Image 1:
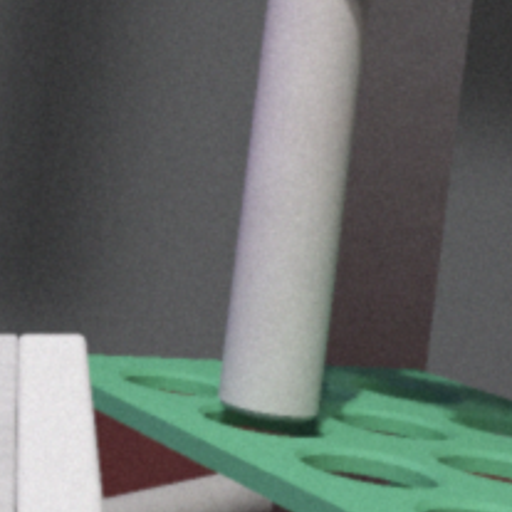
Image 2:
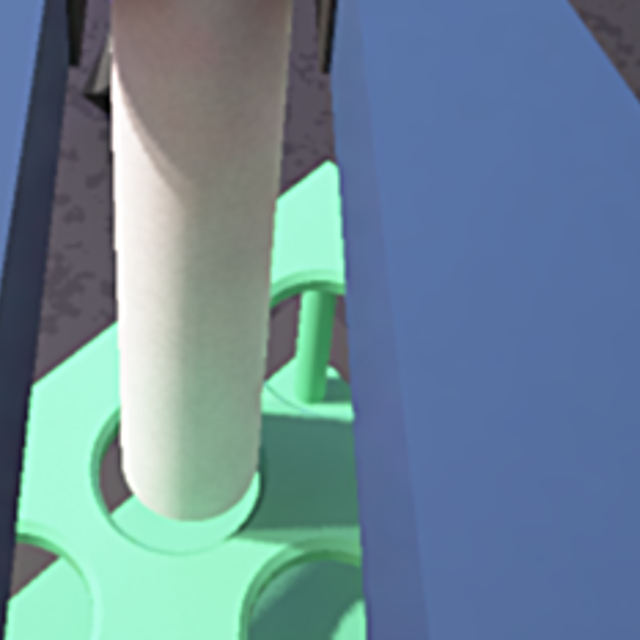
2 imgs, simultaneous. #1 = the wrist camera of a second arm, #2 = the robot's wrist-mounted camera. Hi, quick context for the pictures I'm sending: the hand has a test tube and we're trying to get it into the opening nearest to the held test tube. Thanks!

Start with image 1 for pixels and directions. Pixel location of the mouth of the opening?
[264, 420]
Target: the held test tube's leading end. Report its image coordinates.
[266, 409]
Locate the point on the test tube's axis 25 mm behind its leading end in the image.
[286, 255]
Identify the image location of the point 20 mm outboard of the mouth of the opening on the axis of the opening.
[280, 295]
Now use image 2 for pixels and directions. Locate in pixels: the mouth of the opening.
[178, 466]
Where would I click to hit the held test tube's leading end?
[190, 460]
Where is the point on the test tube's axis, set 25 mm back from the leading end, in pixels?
[193, 338]
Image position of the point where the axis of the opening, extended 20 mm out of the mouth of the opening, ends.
[180, 371]
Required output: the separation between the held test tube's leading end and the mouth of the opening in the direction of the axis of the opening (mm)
1.4 mm
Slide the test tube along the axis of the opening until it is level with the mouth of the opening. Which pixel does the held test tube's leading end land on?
[190, 466]
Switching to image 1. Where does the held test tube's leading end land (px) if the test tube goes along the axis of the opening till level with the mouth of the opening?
[265, 418]
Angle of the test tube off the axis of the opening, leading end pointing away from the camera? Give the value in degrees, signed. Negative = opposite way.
0
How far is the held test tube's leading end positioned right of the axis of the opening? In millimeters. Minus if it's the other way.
0.2
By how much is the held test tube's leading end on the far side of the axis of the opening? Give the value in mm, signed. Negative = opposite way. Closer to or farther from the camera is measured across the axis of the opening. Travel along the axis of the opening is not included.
1.4
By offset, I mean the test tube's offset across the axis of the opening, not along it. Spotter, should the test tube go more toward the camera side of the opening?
Yes
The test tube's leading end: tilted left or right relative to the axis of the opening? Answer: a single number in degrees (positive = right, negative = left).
0
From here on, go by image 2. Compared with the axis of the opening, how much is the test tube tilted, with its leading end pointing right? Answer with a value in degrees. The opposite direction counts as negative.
0
